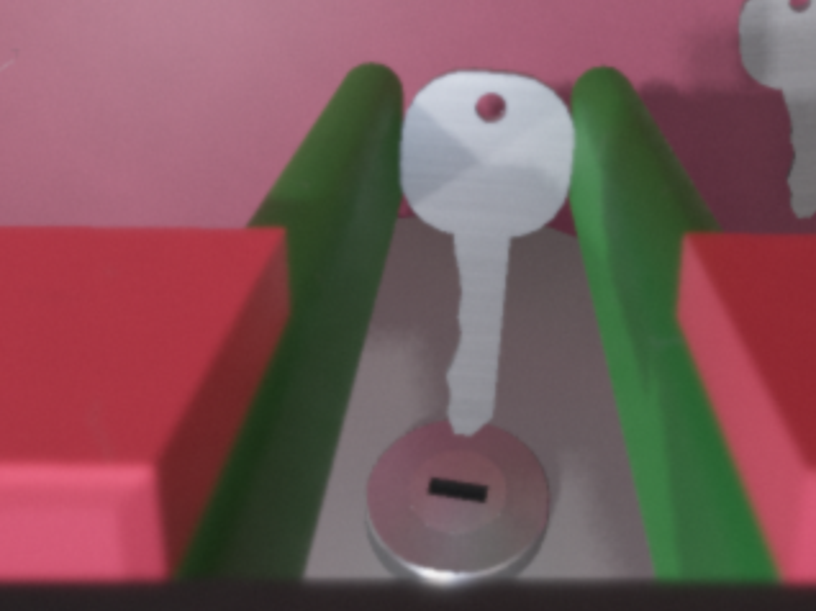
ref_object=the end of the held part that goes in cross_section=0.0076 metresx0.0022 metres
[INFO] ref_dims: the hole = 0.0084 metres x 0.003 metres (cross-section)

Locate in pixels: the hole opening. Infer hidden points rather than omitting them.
(457, 490)

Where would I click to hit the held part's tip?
(463, 429)

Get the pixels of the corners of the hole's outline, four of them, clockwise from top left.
(430, 476), (489, 486), (485, 503), (426, 494)

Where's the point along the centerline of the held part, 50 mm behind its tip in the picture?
(493, 79)

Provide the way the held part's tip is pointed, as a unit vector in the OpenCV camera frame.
[-0.09, 0.96, 0.26]

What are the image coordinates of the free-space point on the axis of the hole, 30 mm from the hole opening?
(461, 328)

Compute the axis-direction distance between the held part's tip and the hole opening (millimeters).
8.6 mm

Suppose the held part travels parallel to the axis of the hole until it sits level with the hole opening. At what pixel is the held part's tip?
(462, 471)

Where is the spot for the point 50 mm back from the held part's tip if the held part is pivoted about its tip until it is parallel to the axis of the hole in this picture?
(471, 114)

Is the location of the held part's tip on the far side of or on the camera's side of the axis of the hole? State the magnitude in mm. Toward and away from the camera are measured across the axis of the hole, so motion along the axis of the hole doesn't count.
Far side, 3.1 mm

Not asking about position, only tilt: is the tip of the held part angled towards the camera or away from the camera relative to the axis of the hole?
Towards

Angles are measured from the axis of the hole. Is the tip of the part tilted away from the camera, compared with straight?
No

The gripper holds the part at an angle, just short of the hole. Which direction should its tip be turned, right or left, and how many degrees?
Right, 3 degrees

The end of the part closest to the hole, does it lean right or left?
It leans left.
